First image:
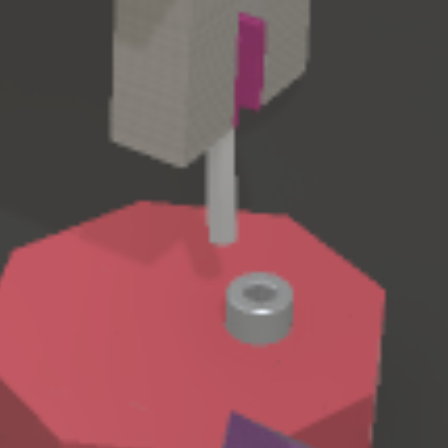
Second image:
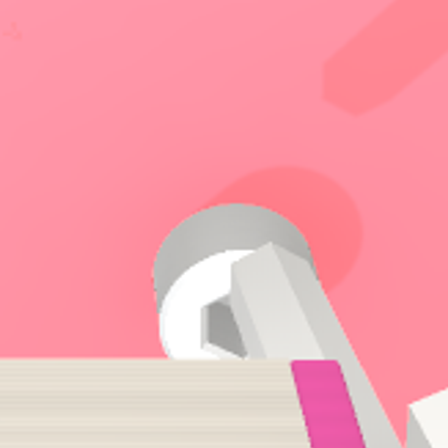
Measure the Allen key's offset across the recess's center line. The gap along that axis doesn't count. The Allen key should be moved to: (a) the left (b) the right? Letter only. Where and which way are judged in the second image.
a
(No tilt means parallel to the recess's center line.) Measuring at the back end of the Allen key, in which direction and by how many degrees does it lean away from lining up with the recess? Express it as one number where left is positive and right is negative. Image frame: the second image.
-4°
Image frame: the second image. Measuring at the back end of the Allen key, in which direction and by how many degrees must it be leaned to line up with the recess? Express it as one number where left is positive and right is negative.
+4°
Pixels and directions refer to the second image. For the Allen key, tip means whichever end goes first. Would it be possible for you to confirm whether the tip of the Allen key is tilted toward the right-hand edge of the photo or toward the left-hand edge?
It is tilted toward the left-hand edge.
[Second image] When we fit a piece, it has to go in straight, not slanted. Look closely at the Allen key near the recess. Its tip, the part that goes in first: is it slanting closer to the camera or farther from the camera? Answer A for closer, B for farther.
B
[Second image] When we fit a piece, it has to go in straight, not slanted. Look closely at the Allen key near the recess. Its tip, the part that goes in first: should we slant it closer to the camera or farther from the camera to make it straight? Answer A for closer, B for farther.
A
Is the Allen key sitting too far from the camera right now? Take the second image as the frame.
No
